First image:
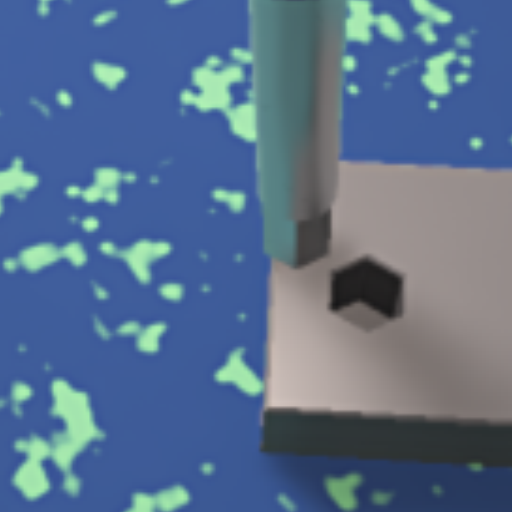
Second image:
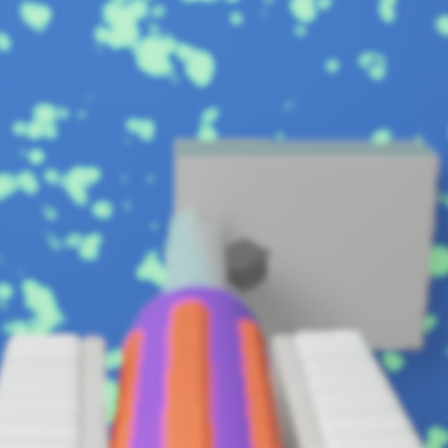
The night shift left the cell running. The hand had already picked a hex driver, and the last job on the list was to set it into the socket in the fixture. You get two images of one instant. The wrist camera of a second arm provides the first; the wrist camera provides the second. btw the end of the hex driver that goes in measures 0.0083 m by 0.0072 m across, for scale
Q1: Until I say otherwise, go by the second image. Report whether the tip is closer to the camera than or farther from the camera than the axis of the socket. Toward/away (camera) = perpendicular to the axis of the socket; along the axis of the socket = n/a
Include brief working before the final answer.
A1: The second image: tip at [195, 230], socket at [244, 266]
The first image: tip at [297, 240], socket at [367, 292]
Let g be the gap along the axis, d the offset away from the second image's camera, and s the offset to the right in the second image
s ≈ -5.9 mm
In the second image it looks -7.6 mm out along the axis: 0.35 g + 0.94 d + 0.05 s = -7.6
In the first image it looks 4.0 mm out along the axis: 0.51 g - 0.77 d + 0.39 s = 4.0
Solving: g = 0.4 mm, d = -7.9 mm
Final answer: Closer
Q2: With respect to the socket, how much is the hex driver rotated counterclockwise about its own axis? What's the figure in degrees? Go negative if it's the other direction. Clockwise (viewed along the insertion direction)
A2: 0
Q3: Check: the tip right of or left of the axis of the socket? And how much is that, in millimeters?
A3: 5.9 mm left
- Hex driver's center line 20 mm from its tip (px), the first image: [297, 127]
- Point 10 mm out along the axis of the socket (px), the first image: [379, 243]
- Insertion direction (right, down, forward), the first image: [0.00, 0.38, 0.93]
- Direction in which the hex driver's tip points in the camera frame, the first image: [0.06, 0.38, 0.92]
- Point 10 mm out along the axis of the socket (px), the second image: [252, 288]
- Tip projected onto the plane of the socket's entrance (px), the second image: [194, 229]
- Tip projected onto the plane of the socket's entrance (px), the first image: [297, 241]
